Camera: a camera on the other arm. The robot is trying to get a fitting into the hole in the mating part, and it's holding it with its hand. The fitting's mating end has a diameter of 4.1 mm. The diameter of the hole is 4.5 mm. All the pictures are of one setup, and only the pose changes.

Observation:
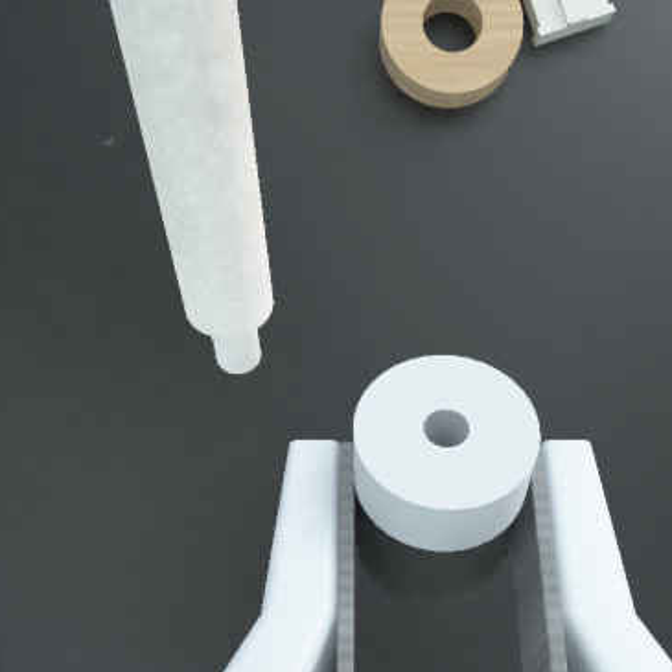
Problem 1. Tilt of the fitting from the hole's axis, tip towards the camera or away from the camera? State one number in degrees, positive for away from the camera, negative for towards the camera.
0
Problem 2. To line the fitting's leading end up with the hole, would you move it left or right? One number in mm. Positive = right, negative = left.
19
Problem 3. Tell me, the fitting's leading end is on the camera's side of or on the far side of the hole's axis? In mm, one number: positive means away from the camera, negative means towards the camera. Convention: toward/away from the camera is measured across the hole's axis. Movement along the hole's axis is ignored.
5
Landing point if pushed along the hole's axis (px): (244,388)
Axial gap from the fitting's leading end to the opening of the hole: 5 mm

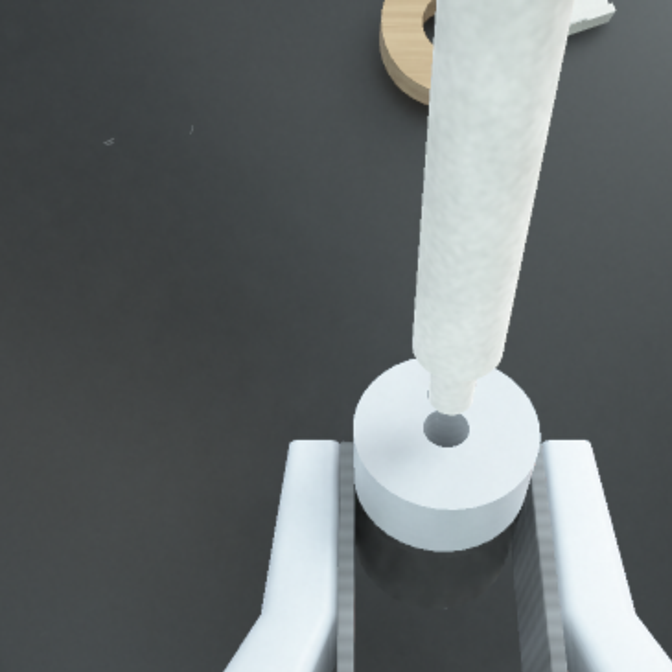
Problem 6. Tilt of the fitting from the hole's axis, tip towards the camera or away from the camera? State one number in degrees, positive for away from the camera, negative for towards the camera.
0
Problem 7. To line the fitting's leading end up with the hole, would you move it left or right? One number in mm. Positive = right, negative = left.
0
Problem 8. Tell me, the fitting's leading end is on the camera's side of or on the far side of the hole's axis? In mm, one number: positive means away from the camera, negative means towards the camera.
0
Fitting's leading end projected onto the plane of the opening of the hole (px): (446,428)
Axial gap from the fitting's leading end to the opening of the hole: 5 mm

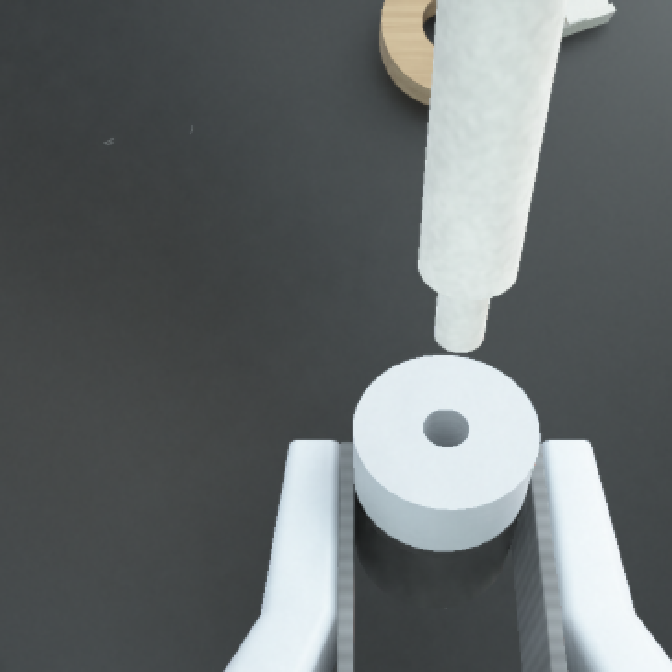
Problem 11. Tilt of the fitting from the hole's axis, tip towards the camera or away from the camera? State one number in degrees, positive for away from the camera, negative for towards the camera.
-6
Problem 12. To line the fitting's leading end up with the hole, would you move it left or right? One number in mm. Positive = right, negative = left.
0
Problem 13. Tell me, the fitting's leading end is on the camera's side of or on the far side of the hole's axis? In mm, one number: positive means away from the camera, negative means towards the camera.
0
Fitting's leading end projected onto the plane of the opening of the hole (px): (446,427)
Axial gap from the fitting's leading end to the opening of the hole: 14 mm

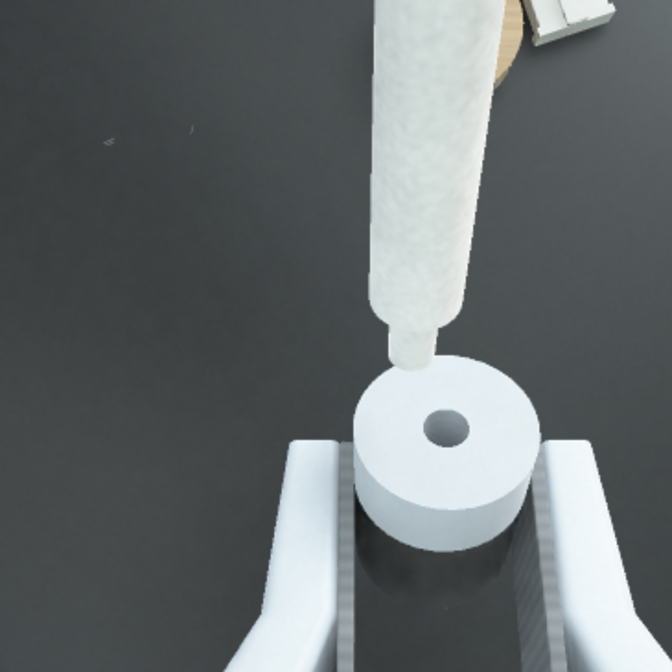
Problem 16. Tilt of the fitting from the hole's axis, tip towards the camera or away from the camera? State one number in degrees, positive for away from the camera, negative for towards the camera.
-1
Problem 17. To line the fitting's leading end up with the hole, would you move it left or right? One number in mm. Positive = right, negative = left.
4
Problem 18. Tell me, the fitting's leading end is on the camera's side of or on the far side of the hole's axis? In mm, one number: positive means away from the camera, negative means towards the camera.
1
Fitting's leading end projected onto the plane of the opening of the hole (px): (407,413)
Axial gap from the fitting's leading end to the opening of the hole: 9 mm

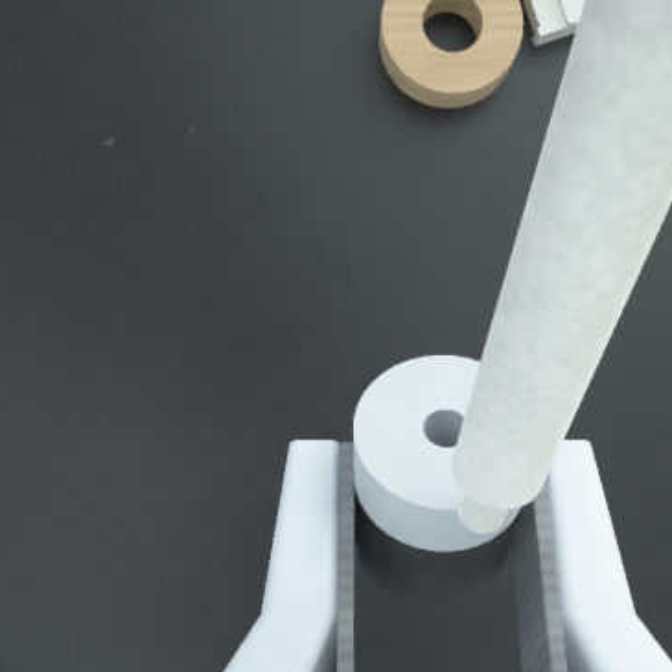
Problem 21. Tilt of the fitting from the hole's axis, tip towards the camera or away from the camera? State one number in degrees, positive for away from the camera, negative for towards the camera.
-2
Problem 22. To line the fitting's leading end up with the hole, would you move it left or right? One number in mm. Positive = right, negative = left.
-5
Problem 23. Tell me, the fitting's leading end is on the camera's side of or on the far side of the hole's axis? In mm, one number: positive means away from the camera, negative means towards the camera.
-9
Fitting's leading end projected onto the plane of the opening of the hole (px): (480,517)
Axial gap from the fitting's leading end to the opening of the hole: 1 mm

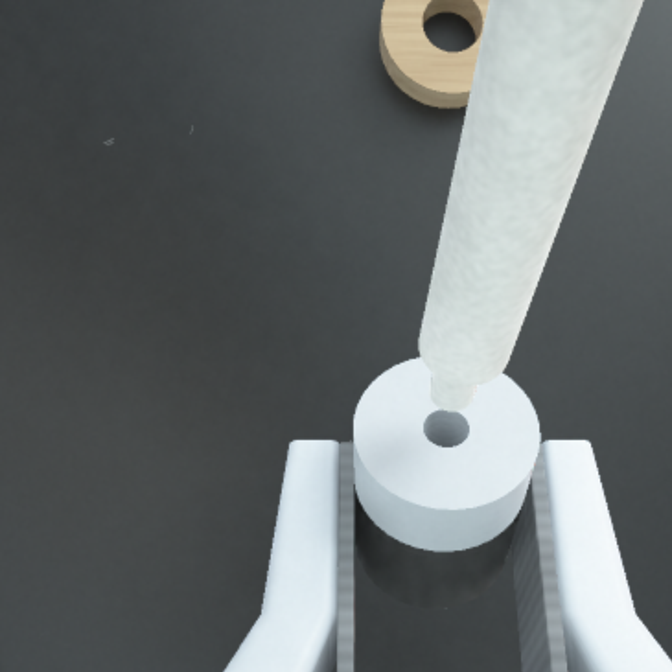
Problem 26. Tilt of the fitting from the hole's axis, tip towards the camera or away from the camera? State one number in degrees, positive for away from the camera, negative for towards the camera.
5
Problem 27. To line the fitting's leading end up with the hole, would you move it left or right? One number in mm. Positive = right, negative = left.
0
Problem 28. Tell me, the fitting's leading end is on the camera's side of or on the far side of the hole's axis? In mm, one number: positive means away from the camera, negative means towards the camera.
0
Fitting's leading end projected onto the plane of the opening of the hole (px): (446,428)
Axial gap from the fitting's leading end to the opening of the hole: 6 mm

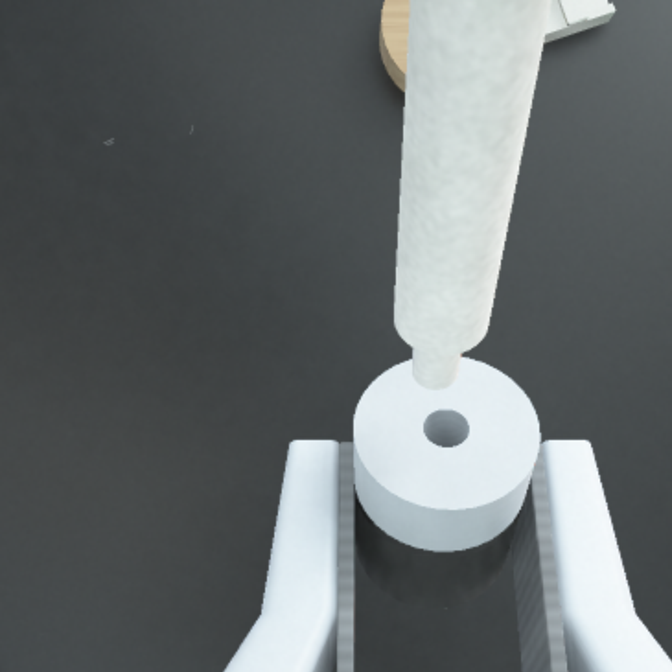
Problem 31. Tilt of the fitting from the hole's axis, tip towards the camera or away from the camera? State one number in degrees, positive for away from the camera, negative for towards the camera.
2
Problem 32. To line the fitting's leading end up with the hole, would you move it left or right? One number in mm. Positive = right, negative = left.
2
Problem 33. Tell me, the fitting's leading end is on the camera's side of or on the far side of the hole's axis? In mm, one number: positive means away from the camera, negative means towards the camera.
0
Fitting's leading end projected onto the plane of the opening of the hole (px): (428,430)
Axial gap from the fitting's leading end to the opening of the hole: 9 mm
